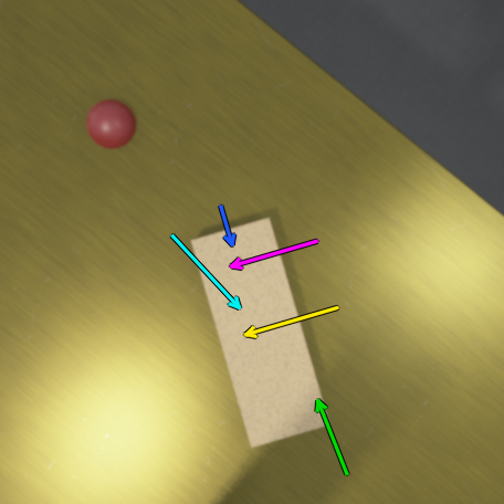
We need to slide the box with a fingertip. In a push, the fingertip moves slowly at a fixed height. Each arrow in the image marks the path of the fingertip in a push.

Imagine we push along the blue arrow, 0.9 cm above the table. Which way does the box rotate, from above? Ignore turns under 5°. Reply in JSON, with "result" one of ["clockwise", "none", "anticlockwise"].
{"result": "none"}

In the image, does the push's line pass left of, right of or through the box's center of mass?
Through it

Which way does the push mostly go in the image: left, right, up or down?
down
